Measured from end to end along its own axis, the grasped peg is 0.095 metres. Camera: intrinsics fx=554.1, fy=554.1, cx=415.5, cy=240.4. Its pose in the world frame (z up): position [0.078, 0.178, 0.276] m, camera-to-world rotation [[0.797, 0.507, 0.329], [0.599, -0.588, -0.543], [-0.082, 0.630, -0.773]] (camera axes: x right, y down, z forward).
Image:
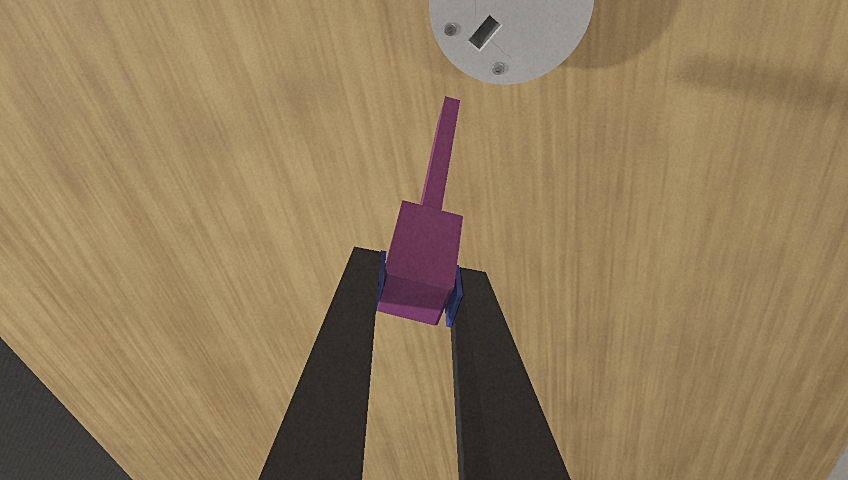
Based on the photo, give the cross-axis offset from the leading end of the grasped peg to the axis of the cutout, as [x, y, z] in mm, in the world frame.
[1.0, 20.9, 0.0]
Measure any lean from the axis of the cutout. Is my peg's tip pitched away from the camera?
No.
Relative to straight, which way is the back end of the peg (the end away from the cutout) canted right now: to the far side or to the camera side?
Far side
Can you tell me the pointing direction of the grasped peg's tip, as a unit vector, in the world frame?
[-0.01, 0.12, -0.99]
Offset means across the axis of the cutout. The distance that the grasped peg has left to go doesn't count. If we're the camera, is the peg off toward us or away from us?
away from us
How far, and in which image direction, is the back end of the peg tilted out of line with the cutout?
3.8° to the left
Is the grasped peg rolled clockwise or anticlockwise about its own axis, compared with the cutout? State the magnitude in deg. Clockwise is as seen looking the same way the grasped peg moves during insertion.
23.9° anticlockwise
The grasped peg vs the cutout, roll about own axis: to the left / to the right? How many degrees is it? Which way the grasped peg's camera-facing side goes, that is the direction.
23.9° left
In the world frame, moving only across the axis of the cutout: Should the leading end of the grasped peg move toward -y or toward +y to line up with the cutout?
+y
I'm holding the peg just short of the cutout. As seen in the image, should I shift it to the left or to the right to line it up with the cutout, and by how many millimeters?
To the right, 14 mm
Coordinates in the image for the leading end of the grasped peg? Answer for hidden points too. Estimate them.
[448, 112]
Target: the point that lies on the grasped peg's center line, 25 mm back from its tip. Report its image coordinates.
[441, 149]
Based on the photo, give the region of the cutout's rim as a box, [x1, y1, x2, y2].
[468, 15, 500, 50]
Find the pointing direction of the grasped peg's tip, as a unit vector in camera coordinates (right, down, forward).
[0.14, -0.70, 0.70]
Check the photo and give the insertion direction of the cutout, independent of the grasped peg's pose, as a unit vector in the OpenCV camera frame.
[0.08, -0.63, 0.77]
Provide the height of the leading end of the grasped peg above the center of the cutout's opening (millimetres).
45
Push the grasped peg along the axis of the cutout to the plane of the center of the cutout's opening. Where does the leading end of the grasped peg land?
[451, 68]
